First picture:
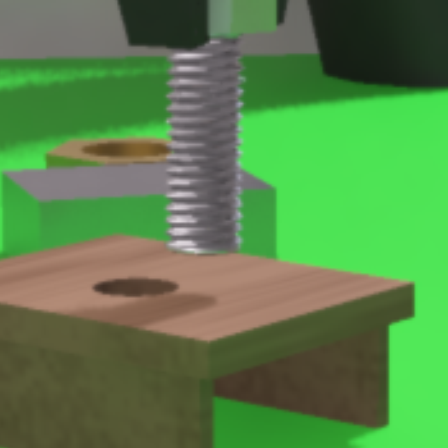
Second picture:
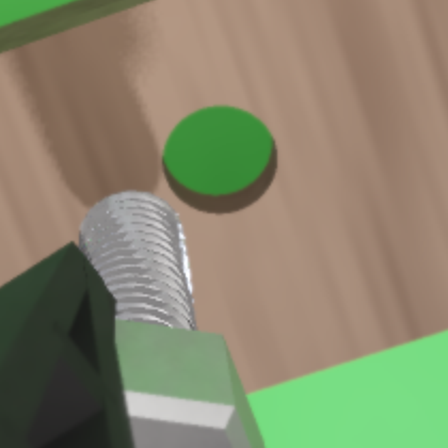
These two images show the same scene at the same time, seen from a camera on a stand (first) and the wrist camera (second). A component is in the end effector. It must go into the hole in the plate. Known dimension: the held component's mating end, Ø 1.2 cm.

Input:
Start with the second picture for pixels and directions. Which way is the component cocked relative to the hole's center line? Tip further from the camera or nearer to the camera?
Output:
Nearer
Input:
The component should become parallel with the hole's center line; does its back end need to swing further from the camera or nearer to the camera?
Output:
Nearer
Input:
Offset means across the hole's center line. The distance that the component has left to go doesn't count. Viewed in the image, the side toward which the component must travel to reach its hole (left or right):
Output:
Right
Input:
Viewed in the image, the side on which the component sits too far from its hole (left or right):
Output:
Left
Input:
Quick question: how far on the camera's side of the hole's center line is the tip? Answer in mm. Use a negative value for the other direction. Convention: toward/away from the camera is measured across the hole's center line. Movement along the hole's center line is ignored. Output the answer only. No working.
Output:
-5.3
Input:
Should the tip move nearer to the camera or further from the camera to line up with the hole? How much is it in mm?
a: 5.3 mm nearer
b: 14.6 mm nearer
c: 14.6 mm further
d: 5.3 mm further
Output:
a
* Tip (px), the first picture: [203, 249]
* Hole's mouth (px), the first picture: [135, 287]
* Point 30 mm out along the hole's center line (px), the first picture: [132, 98]
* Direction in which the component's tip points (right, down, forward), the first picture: [-0.04, 0.98, 0.19]
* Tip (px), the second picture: [131, 236]
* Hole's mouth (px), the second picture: [220, 160]
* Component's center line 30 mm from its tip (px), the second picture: [137, 392]
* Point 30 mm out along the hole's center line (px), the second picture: [243, 277]
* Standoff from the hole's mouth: 7.2 mm
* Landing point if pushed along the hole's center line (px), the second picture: [131, 210]
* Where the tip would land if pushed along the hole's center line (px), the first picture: [203, 294]
